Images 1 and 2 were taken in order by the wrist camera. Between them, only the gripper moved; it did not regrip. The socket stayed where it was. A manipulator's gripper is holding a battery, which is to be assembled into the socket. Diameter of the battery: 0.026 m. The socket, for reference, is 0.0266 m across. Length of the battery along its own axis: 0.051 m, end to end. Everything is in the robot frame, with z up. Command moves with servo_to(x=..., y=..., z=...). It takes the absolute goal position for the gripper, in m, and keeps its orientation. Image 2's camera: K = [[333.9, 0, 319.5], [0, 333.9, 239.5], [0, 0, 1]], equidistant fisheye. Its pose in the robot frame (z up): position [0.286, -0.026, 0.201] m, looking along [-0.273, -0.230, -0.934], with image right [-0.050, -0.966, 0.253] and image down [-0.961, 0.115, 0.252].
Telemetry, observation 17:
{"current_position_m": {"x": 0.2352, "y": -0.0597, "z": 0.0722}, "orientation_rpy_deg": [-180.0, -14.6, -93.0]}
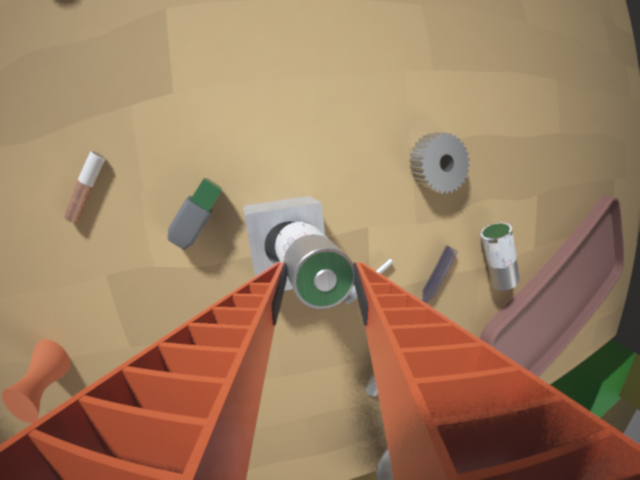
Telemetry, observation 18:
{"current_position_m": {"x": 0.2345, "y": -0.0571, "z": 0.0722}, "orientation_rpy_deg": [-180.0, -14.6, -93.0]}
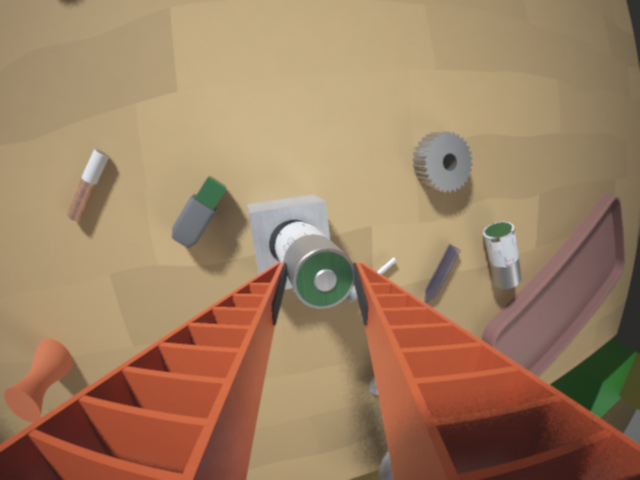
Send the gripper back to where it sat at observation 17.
servo_to(x=0.2352, y=-0.0597, z=0.0722)

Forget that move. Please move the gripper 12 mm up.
servo_to(x=0.2345, y=-0.0571, z=0.0842)

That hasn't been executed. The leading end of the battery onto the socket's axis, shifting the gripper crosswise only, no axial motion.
servo_to(x=0.2349, y=-0.0544, z=0.0722)
